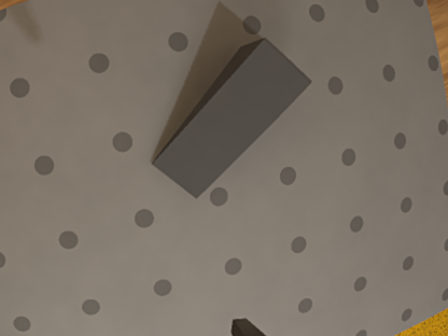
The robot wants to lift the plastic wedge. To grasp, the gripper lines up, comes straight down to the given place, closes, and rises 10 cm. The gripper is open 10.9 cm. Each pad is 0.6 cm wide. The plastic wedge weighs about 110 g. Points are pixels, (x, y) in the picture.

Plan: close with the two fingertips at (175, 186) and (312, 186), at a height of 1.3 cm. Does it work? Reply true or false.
false
